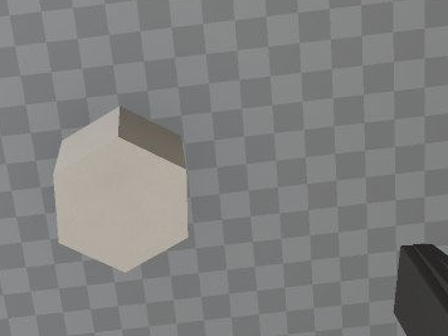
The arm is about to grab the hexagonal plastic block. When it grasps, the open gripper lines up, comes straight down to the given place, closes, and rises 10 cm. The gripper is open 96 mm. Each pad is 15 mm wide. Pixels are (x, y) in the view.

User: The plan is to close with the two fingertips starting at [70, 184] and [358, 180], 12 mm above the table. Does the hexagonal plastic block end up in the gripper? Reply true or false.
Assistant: false
